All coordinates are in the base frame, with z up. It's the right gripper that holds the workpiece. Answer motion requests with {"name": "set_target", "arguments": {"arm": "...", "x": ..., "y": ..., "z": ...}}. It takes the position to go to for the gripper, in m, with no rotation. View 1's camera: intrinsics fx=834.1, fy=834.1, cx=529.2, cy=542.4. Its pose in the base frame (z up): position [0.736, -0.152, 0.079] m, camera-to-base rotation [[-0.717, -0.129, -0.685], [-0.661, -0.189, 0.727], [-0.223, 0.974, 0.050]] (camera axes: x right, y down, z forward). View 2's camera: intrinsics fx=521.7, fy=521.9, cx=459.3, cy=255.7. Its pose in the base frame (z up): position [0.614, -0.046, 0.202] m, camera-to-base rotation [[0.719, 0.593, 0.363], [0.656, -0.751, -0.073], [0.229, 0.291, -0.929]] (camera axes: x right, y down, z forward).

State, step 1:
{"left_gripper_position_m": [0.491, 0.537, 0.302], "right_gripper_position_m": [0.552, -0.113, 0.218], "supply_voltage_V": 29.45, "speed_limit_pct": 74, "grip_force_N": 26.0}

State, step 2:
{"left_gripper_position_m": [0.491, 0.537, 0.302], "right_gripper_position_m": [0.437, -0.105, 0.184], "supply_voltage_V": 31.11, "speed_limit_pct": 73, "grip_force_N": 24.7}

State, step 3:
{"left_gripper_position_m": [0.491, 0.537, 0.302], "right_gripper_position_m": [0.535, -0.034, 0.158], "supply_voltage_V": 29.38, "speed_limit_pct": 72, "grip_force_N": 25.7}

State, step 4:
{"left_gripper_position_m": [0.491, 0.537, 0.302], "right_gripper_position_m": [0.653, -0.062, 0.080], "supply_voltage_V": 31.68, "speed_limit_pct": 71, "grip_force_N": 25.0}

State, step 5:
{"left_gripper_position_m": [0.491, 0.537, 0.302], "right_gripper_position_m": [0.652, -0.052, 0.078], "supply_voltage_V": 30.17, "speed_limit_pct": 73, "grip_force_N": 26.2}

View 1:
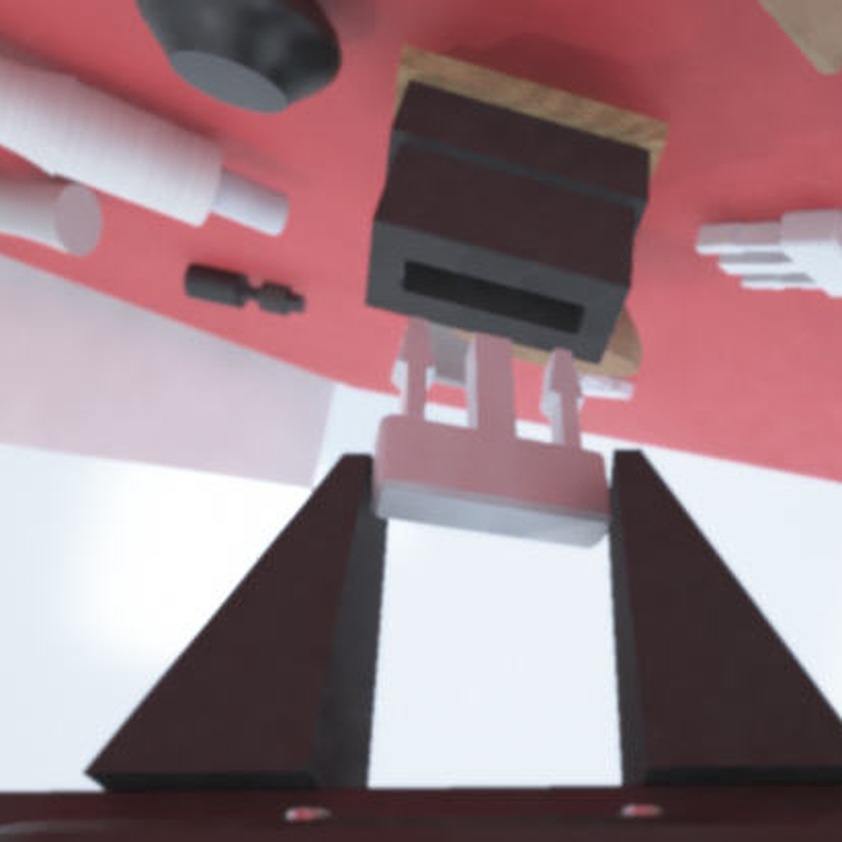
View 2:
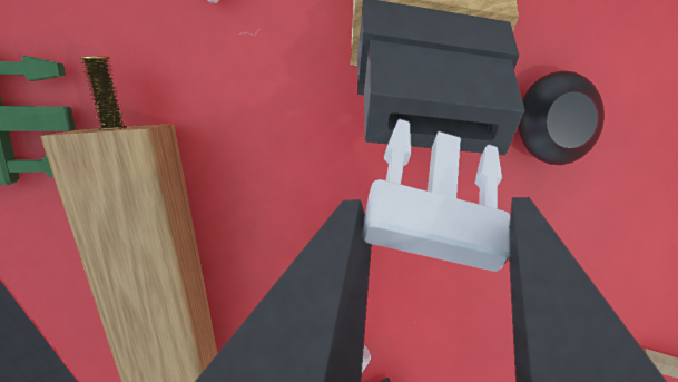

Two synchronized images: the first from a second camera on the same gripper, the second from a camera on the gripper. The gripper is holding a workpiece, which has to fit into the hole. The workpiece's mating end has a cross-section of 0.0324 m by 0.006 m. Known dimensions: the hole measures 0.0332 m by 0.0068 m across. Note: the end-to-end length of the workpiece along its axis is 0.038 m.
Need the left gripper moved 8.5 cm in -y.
{"name": "set_target", "arguments": {"arm": "left", "x": 0.491, "y": 0.452, "z": 0.302}}

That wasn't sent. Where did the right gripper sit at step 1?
[0.552, -0.113, 0.218]
